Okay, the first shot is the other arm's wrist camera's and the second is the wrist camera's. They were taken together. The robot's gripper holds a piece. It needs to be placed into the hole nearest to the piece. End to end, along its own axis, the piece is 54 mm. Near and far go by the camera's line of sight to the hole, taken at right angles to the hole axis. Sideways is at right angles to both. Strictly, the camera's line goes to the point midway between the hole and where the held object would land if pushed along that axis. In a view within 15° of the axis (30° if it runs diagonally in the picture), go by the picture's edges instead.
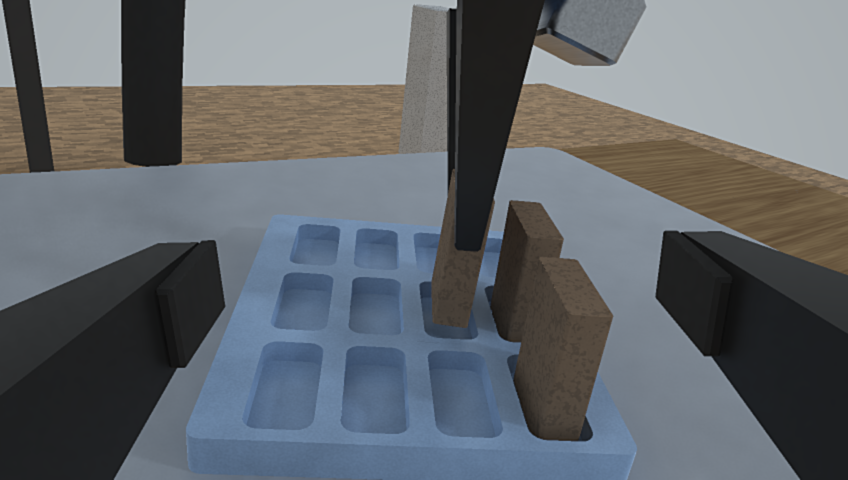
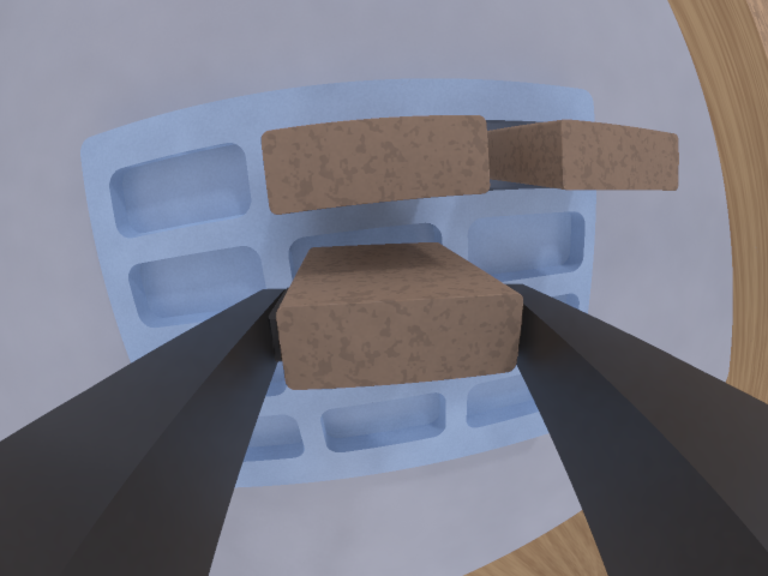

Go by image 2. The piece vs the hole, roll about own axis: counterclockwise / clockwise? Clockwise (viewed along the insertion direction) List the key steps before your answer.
Across its leading end, its midline runs from x=309, y=271 to x=440, y=265
Matched to the hole, that would run from x=310, y=276 to x=440, y=261
So it's rolled about 4° clockwise
=> clockwise
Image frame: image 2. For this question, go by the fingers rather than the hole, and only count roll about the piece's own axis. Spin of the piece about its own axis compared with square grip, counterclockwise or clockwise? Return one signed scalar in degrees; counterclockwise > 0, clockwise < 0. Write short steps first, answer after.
Across its leading end, its midline runs from x=309, y=271 to x=440, y=265
Square in the fingers, that would run from x=309, y=271 to x=440, y=265
So it's rolled about 0°
=> 0
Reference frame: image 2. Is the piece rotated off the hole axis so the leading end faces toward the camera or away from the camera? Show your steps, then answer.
Leading end at x=376, y=268
50 mm back along its center line: x=402, y=333
If it were straight, that would be at x=414, y=347
The difference has a component of 17.1 px toward the camera
At about 5.14 px/mm, that's 17.1 / 5.14 = 3.3 mm
Its tail end leans asin(3.3 / 50) = 4° that way, so its leading end points away from the camera
=> away
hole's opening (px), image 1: x=447, y=308
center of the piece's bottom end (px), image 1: x=448, y=303
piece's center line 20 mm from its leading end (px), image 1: x=456, y=261
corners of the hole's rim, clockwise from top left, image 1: x=418, y=280, x=465, y=283, x=480, y=340, x=425, y=337
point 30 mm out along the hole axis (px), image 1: x=456, y=246
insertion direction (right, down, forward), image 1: [-0.11, 0.90, 0.41]
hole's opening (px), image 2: x=368, y=265
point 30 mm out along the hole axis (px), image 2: x=383, y=299
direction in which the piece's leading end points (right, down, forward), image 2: [-0.11, -0.27, 0.96]
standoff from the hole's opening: 3.7 mm
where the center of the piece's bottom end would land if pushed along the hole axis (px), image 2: x=374, y=265
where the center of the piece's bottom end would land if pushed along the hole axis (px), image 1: x=447, y=310
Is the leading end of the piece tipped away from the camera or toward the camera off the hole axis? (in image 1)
toward
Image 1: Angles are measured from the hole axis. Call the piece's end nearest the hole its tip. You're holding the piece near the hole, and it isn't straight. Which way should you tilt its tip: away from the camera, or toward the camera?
away
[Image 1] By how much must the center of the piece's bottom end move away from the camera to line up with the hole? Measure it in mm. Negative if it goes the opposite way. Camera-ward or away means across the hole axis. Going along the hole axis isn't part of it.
1.9
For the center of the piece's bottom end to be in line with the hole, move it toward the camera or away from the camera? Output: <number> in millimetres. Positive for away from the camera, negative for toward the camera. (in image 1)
1.9
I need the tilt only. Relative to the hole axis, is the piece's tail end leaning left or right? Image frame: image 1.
right
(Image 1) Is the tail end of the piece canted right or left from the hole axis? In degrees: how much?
right, 3°
